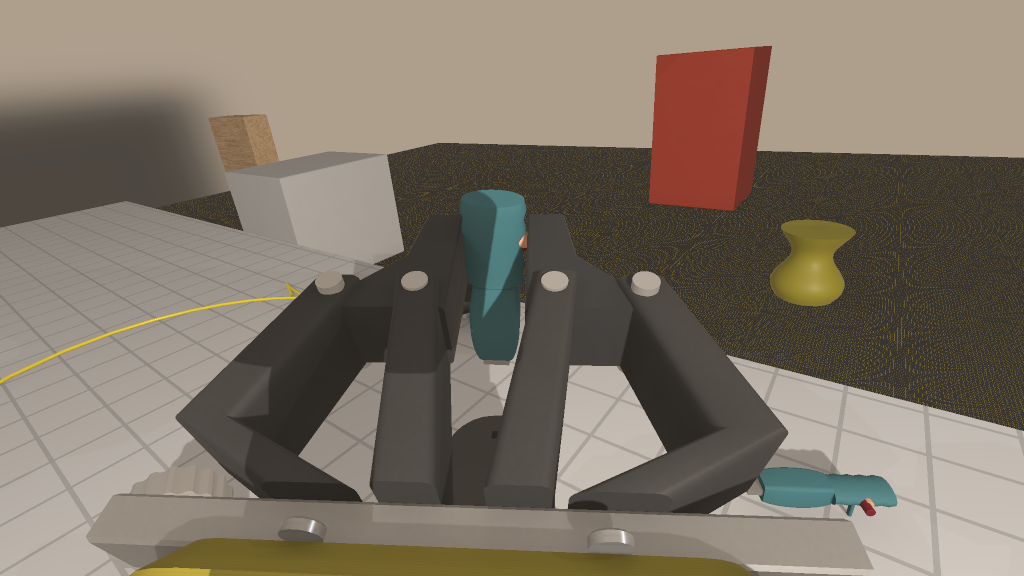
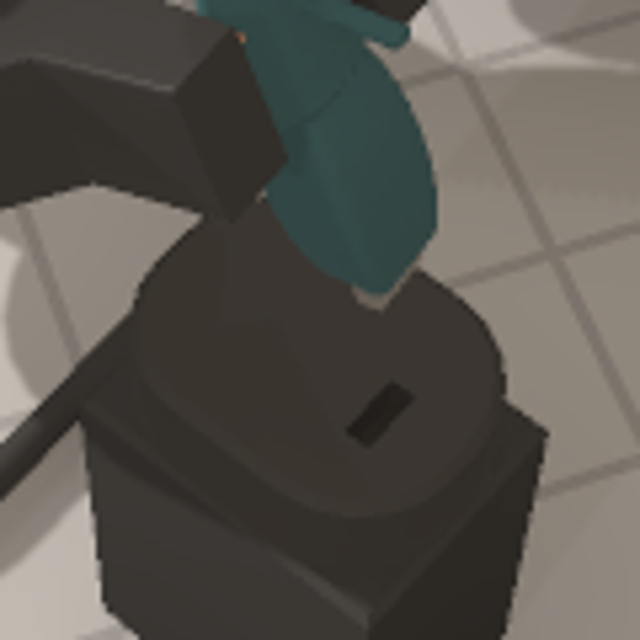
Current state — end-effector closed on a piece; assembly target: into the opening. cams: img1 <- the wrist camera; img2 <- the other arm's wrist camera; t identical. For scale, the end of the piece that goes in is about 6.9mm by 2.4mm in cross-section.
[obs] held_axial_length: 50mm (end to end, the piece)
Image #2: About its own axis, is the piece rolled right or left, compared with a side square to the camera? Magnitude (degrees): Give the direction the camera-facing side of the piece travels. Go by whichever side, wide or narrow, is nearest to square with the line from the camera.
36° right
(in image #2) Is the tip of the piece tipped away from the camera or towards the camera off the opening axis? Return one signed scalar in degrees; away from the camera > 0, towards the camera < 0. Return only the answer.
-4
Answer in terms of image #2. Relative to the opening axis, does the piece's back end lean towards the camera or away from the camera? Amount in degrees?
4° away
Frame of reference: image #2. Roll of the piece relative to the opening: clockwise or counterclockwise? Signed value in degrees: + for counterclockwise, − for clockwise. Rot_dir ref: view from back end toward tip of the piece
3
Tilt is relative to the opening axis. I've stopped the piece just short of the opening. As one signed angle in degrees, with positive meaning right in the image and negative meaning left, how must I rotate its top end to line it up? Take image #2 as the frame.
17°
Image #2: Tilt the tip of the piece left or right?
Left
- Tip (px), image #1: [497, 361]
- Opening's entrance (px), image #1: [504, 435]
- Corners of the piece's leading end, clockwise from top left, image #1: [484, 357], [510, 358], [509, 365], [483, 364]
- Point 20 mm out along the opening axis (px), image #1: [498, 378]
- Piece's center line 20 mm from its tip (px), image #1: [495, 307]
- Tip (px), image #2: [391, 280]
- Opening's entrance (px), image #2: [380, 414]
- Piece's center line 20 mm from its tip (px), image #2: [334, 142]
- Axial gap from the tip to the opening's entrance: 25.6 mm
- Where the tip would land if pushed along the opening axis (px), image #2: [379, 413]
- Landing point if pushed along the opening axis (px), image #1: [504, 435]
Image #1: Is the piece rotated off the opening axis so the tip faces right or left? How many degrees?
3° left
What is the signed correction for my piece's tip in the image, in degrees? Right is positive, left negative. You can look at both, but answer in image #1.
3°
